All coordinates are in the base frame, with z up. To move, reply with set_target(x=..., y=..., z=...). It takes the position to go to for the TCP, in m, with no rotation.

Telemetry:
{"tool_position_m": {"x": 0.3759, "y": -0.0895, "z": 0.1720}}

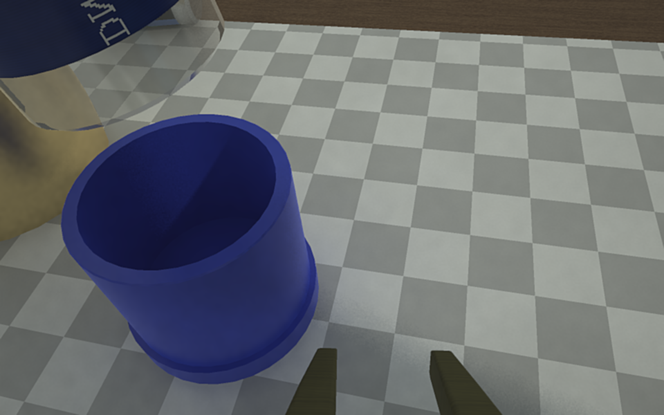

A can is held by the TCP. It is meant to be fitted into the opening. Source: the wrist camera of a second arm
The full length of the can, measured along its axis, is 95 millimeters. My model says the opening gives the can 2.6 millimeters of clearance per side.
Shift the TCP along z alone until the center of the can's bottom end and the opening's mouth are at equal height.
set_target(x=0.3759, y=-0.0895, z=0.1397)

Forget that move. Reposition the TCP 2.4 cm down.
set_target(x=0.3759, y=-0.0895, z=0.1480)
